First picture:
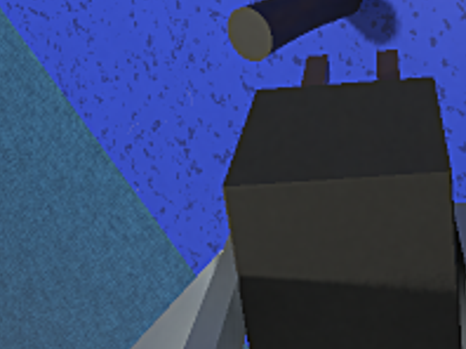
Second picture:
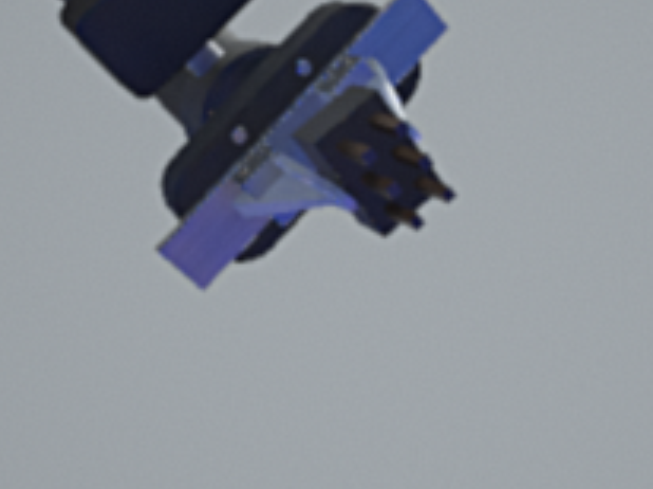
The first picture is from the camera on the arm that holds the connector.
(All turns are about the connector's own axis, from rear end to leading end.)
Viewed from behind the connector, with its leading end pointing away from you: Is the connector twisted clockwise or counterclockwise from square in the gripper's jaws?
counterclockwise

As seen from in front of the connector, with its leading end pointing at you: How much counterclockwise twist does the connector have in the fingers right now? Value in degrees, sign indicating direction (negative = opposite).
-7

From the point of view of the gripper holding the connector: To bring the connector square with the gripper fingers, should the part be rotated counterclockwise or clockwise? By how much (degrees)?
clockwise, 7°

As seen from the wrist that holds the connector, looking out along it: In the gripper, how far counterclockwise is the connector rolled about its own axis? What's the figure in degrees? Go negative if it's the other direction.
7
